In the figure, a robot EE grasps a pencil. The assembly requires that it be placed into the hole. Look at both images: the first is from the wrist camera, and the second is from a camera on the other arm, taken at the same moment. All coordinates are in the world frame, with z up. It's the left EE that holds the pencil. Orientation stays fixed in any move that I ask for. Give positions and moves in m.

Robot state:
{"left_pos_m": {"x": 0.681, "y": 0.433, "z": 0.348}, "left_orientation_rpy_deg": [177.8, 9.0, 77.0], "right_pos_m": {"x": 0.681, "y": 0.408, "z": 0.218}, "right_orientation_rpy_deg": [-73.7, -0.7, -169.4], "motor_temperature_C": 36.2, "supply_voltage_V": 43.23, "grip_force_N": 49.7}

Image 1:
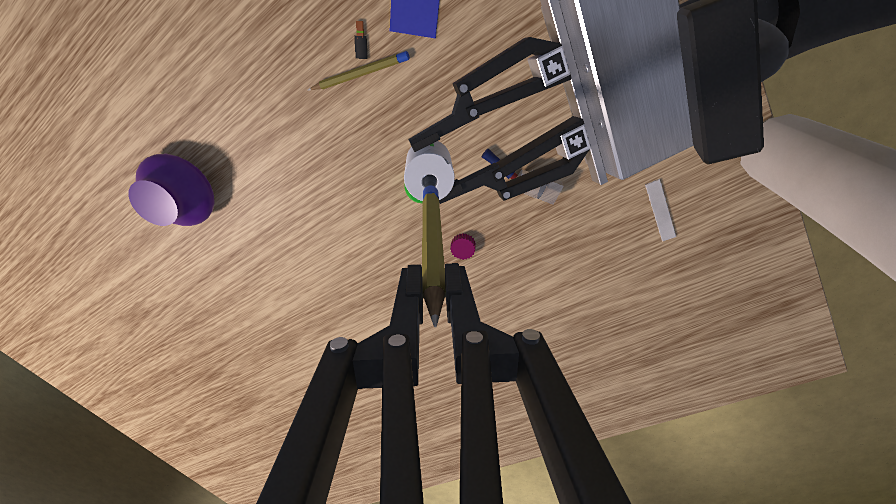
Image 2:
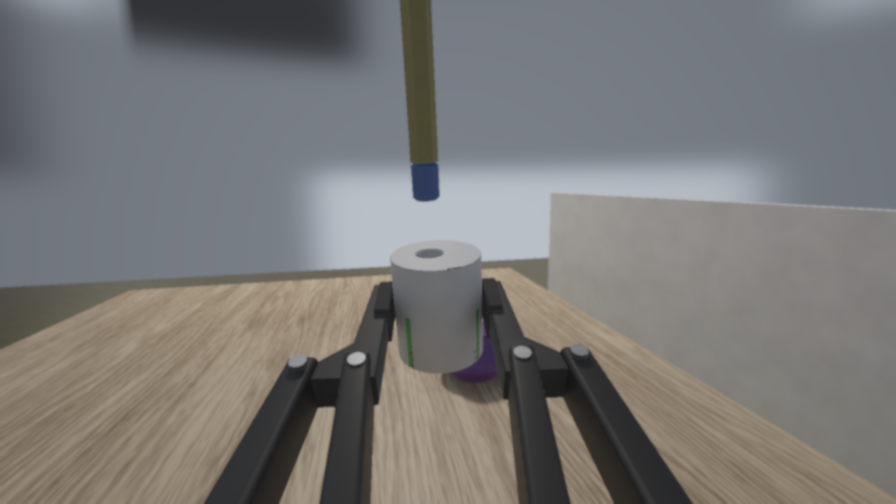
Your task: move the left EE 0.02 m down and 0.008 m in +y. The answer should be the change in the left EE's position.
{"x": 0.000, "y": 0.008, "z": -0.020}
